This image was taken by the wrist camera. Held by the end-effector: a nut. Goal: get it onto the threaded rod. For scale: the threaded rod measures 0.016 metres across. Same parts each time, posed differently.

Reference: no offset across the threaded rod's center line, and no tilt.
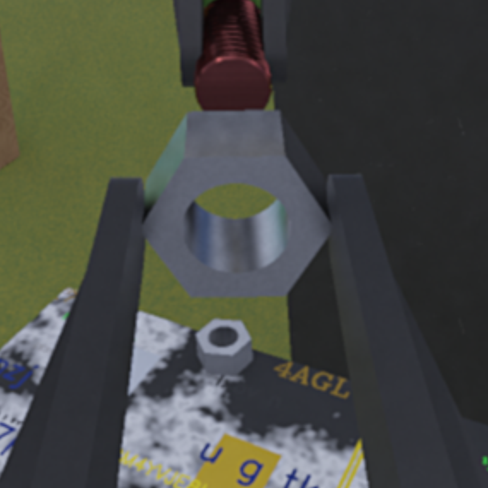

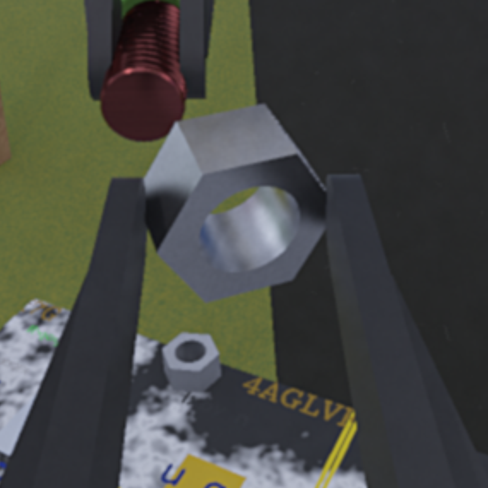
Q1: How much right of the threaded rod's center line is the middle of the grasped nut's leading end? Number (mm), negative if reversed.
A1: 14.7
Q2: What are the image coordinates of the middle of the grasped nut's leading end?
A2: (221, 174)
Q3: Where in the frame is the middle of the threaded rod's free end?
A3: (141, 106)
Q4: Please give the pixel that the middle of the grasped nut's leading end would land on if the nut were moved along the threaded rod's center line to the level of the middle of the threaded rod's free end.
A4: (221, 130)

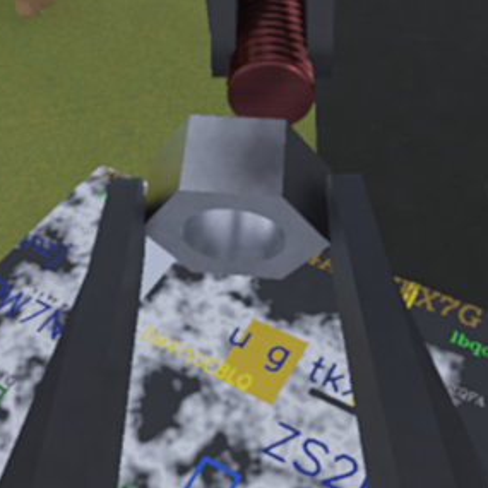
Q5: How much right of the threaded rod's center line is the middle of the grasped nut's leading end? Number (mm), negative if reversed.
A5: -4.9
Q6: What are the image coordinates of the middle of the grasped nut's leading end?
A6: (240, 161)
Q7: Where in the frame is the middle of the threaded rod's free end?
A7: (270, 98)
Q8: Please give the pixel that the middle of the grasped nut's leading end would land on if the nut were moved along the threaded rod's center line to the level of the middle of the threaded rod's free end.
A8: (242, 112)

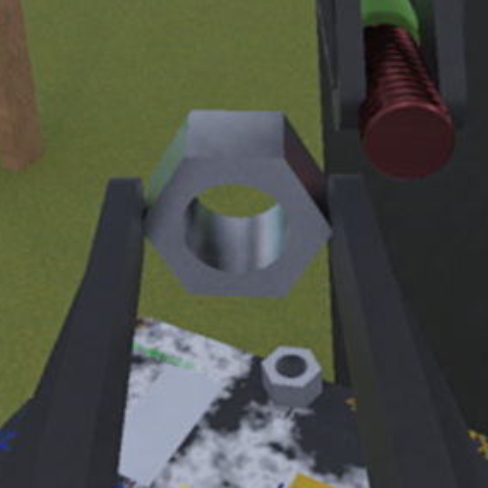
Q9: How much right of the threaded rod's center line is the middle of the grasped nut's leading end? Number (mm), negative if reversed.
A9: -29.1
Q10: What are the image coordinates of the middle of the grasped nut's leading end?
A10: (238, 177)
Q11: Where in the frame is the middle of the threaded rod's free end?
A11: (409, 142)
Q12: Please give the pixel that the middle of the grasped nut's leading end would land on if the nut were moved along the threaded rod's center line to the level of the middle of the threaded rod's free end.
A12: (238, 159)

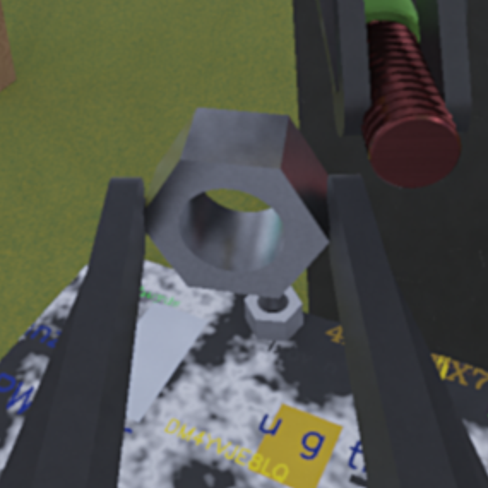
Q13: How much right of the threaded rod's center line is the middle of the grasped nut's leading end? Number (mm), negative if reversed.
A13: -28.6
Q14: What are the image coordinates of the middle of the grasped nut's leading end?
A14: (243, 173)
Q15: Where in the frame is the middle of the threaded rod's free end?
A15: (415, 154)
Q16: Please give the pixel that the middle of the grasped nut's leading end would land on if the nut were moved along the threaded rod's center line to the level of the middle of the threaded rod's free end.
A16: (243, 162)

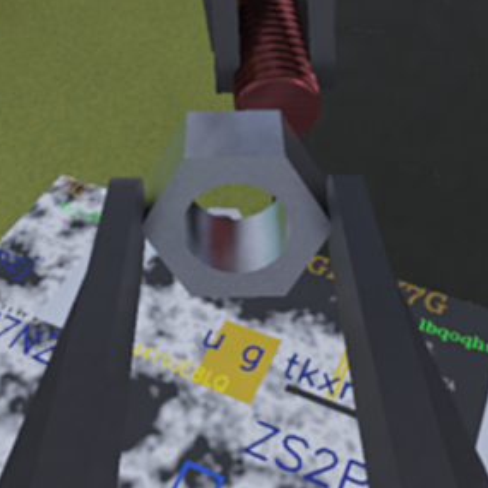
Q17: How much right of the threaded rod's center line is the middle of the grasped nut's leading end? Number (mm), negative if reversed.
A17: -8.6
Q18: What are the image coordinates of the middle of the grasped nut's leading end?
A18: (234, 177)
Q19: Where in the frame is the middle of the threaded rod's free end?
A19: (278, 112)
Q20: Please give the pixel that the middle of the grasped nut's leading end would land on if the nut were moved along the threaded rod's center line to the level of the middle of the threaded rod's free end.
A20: (231, 126)
